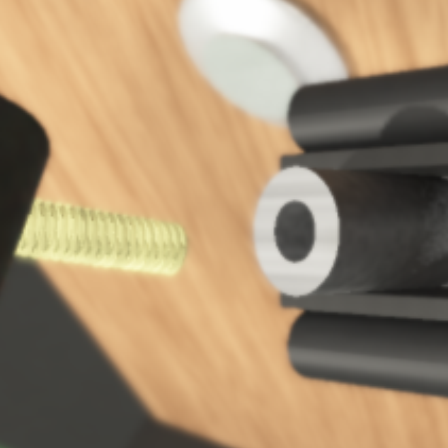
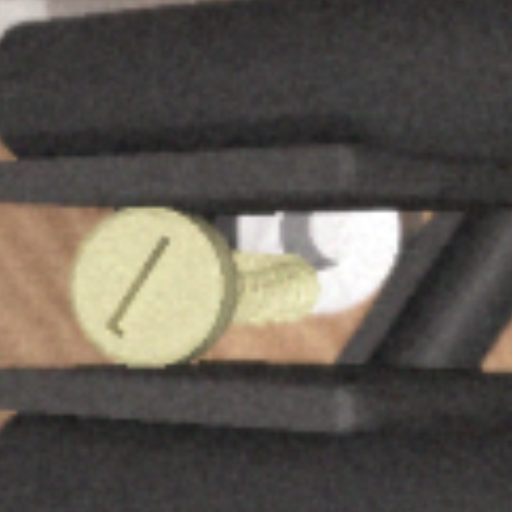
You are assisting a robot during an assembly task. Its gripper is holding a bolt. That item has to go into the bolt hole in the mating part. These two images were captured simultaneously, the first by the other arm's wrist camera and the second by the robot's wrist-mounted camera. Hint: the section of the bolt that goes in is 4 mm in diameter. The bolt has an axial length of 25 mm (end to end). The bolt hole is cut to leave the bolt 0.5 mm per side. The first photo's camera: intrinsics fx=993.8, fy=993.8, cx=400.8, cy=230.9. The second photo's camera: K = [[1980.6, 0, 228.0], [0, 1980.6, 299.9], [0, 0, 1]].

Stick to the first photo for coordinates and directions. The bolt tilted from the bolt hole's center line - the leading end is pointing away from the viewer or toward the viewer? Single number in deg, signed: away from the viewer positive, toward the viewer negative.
-2
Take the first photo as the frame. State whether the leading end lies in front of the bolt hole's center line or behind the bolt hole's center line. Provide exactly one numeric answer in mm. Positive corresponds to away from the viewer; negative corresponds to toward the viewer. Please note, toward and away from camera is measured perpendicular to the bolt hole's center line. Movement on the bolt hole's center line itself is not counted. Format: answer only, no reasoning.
2.8
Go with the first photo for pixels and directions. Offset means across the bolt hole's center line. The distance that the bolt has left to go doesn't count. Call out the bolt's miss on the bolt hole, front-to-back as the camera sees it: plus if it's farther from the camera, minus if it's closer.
+2.8 mm
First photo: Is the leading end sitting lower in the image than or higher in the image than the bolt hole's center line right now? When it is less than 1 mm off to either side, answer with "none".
lower
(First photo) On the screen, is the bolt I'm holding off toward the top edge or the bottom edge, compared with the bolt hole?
bottom
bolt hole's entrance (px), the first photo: (294, 231)
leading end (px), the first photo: (174, 249)
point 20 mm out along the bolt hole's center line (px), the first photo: (57, 231)
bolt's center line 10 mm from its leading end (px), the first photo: (46, 230)
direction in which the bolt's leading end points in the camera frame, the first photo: [0.69, 0.14, 0.71]
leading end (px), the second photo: (289, 288)
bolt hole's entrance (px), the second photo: (317, 232)
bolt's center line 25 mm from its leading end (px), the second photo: (143, 286)
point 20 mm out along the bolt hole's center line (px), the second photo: (269, 241)
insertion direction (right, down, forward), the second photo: [0.17, -0.06, 0.98]
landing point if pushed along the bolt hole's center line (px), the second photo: (310, 280)
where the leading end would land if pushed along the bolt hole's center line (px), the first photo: (271, 247)
